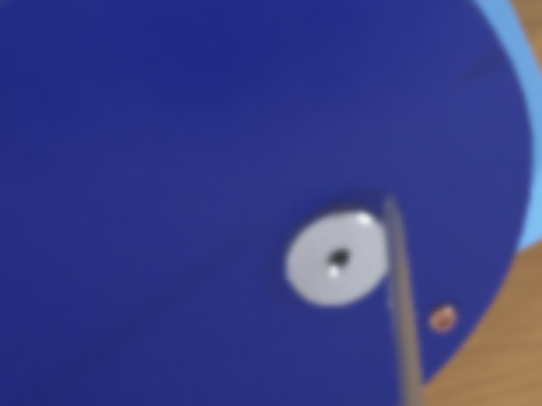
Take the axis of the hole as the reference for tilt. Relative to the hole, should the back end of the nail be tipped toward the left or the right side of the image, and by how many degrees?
Toward the right side, 10 degrees
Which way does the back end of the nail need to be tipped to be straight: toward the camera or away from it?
The back end needs to be tipped toward the camera.
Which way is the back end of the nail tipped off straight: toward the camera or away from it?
The back end is tipped away from the camera.
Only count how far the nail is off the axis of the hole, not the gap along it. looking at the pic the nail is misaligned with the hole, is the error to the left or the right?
to the right
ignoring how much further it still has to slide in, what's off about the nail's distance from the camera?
it's too close
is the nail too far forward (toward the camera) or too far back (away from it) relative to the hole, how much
too far forward, 14.1 mm
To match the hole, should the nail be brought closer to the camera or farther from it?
Farther
